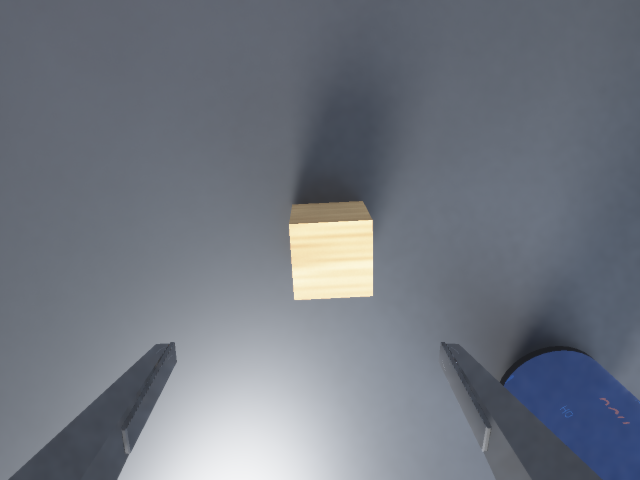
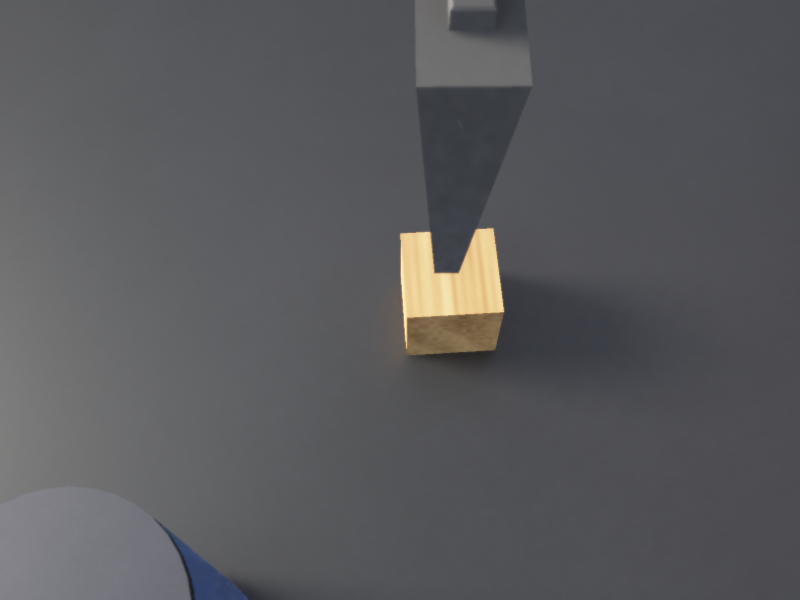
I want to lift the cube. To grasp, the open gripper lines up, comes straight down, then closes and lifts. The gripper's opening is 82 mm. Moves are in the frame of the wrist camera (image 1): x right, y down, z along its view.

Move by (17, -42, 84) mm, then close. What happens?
It's held firmly, and lifts cleanly.
